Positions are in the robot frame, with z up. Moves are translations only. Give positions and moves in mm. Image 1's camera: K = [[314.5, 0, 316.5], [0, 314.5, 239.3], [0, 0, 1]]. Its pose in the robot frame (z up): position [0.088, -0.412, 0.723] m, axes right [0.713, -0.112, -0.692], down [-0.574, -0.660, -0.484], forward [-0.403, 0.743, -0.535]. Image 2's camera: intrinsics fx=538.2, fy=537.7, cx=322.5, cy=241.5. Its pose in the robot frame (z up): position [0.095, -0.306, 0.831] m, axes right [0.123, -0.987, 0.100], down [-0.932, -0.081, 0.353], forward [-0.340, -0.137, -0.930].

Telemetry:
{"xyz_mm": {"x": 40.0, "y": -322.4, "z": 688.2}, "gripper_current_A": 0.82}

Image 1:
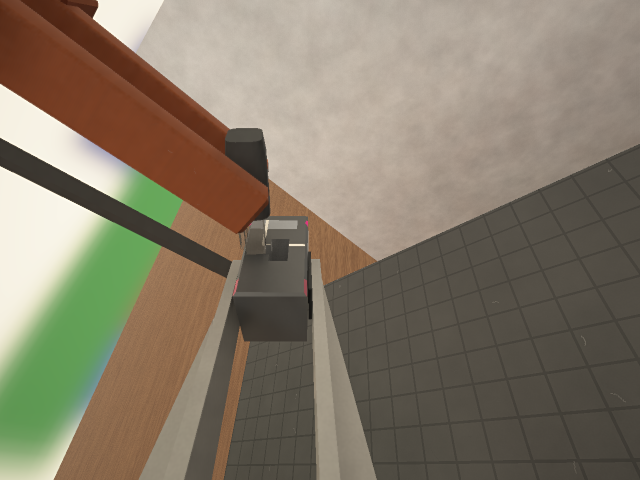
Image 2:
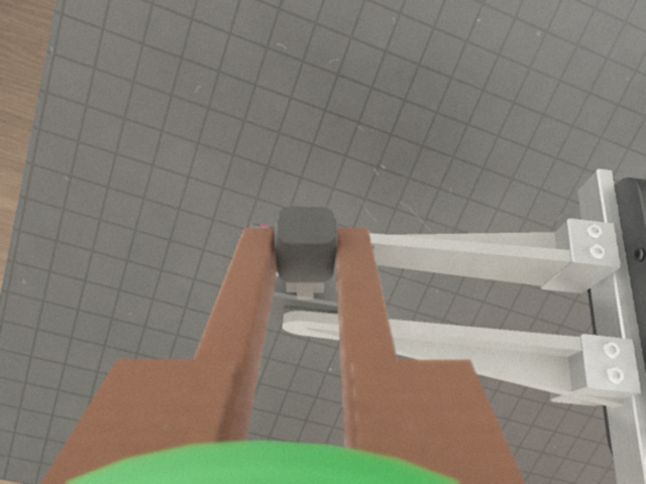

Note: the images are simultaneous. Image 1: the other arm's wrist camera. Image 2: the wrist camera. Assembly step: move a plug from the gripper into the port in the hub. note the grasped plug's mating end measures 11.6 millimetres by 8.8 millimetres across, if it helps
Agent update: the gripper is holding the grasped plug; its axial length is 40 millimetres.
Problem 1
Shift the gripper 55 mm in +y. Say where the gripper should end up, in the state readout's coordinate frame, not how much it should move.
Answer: {"x": 40.0, "y": -267.4, "z": 688.2}
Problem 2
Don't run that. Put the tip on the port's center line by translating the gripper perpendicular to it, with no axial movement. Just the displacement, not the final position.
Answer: {"x": 5.7, "y": -1.5, "z": -5.8}
